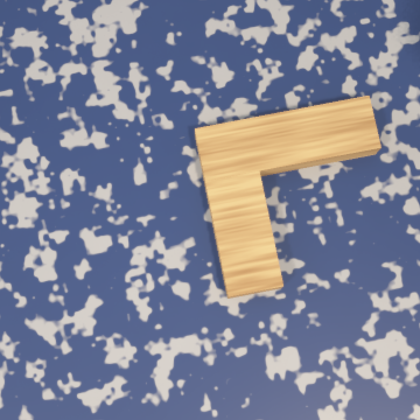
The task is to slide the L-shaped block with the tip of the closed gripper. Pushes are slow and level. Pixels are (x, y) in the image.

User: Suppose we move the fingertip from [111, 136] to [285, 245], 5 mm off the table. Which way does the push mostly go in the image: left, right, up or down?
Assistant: right

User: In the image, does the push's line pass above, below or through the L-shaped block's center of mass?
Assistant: Below it

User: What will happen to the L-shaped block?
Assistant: It slides, and turns counterclockwise by about 35° (seen from above).
